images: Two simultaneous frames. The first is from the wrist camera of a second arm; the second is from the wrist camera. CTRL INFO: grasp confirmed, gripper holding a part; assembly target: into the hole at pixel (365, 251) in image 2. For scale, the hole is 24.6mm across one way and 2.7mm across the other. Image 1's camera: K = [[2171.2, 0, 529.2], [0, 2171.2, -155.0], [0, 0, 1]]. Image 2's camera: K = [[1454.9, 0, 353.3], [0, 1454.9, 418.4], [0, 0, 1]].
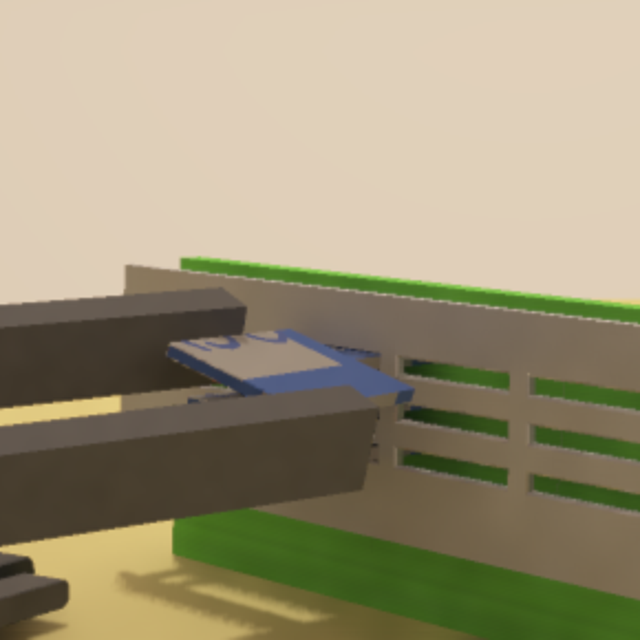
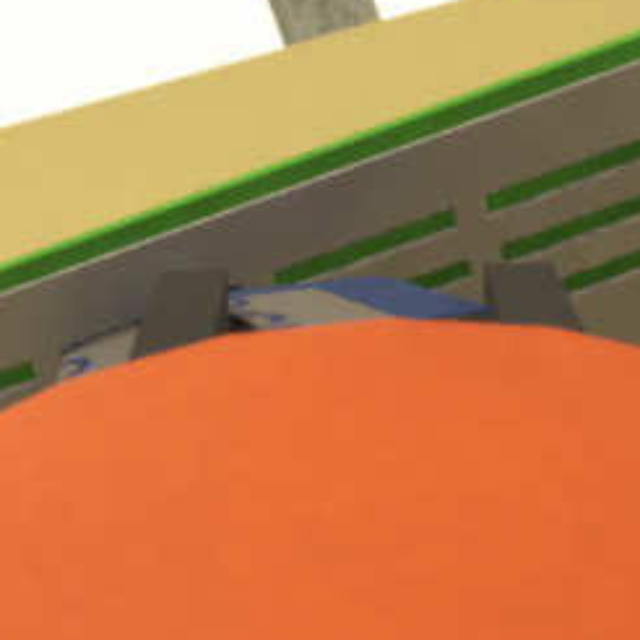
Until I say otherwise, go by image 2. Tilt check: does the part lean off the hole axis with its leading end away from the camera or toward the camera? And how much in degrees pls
2 degrees away
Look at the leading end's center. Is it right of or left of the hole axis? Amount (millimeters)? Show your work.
Leading end at [288, 293], hole at [365, 251]
Gap along the axis ≈ 11.1 mm
Pushed straight in, it lands at [283, 270]
Its miss has a component of 83.9 px left
Scale that way ≈ 7.76 px/mm
Offset = 83.9 / 7.76 = 10.8 mm
So: 10.8 mm left
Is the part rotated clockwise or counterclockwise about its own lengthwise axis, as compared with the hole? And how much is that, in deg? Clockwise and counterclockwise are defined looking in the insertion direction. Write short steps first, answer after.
Across its leading end, its midline runs from [287, 284] to [289, 301]
Matched to the hole, that would run from [285, 285] to [291, 301]
So it's rolled about 18° clockwise
So: 18 degrees clockwise
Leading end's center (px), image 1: [350, 364]
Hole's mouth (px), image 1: [450, 374]
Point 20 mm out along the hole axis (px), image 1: [353, 386]
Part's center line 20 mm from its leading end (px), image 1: [278, 375]
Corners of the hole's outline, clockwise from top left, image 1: [397, 357], [507, 373], [507, 392], [396, 375]
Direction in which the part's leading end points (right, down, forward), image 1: [0.45, 0.13, 0.88]
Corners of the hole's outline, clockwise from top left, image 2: [272, 274], [451, 208], [458, 228], [279, 293]
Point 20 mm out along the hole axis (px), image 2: [384, 292]
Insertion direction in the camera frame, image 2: [-0.10, -0.35, 0.93]
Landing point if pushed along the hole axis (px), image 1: [403, 358]
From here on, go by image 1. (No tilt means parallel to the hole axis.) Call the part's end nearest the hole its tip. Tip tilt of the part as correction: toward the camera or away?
As correction, the tip should be tilted 17° toward the camera.
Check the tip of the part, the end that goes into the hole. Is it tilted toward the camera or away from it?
Away from it
